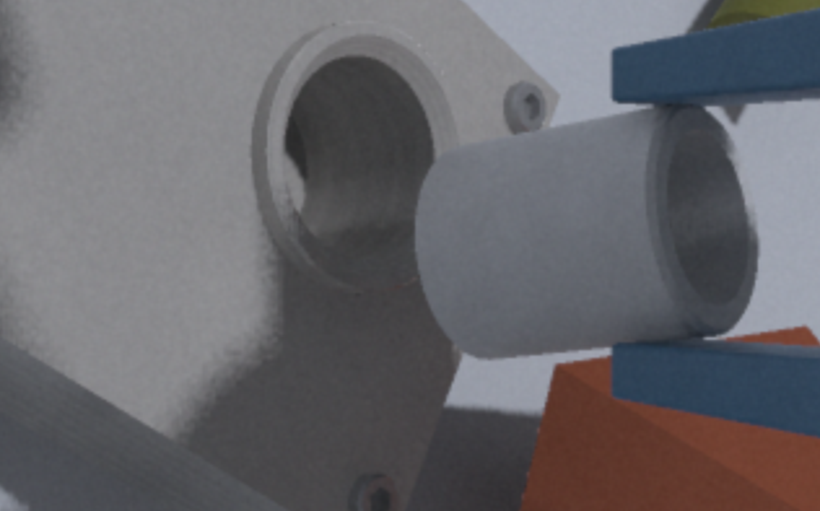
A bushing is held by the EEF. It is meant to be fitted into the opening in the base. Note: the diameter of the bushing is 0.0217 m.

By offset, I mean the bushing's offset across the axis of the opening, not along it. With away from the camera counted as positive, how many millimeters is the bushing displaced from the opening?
-1.1 mm
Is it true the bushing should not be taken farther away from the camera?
No
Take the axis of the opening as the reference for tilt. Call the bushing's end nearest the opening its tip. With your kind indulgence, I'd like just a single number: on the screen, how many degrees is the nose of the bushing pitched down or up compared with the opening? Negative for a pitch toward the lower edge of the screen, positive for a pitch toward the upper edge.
-5.7°
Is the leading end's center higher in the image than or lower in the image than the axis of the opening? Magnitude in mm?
Lower, 10.5 mm
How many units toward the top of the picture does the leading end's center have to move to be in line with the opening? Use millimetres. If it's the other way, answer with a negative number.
10.5
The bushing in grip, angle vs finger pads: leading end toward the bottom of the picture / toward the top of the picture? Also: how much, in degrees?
Down, 7.8°
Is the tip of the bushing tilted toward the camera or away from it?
toward
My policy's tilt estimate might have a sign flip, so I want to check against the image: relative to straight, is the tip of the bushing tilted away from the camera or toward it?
The tip is tilted toward the camera.
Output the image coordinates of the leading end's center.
[479, 252]
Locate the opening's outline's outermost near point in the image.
[296, 158]
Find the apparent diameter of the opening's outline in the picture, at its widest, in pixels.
206 px
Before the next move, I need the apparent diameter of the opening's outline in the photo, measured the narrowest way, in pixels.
150 px
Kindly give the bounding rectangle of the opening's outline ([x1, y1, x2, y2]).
[296, 53, 447, 258]
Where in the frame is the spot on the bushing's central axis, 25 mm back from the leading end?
[705, 217]
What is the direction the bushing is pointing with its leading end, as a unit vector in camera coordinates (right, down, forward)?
[-0.80, 0.14, 0.59]
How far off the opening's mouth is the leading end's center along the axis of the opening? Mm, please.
15.7 mm
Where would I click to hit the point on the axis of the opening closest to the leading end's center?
[481, 147]
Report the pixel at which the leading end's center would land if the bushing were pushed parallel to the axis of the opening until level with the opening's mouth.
[372, 254]
